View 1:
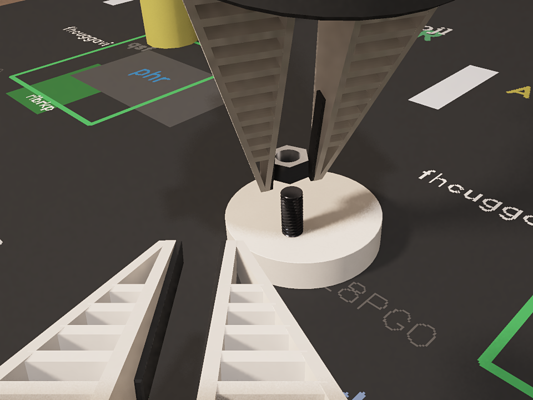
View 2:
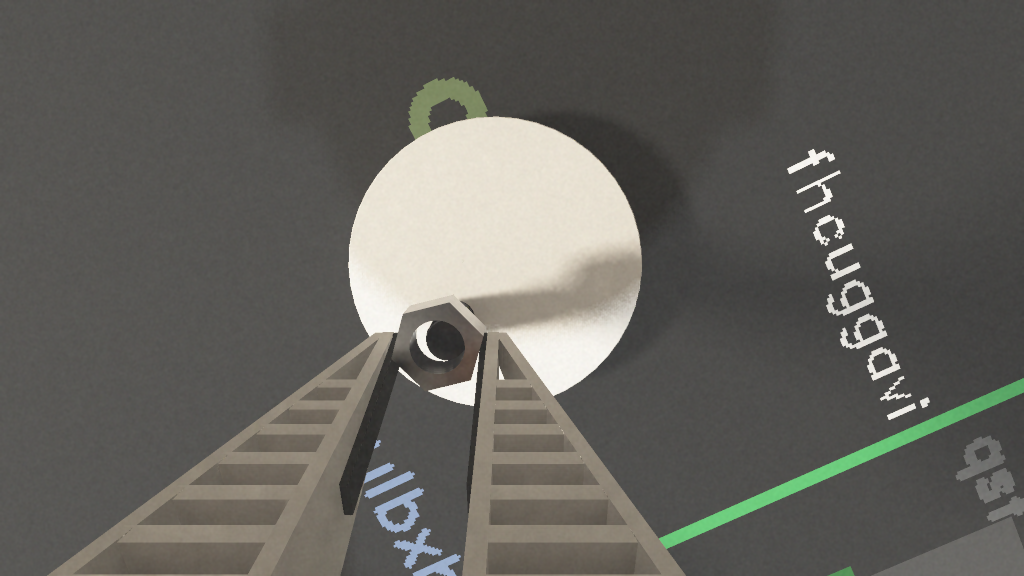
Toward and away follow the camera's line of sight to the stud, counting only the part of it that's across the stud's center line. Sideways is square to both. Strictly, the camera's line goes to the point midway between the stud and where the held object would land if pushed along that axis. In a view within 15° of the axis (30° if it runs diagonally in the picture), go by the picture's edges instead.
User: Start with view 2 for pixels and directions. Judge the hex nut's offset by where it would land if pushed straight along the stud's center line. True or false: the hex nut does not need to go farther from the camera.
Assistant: False
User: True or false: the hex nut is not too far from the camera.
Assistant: True
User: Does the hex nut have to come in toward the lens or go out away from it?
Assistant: out
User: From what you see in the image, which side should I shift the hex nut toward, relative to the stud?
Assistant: The right
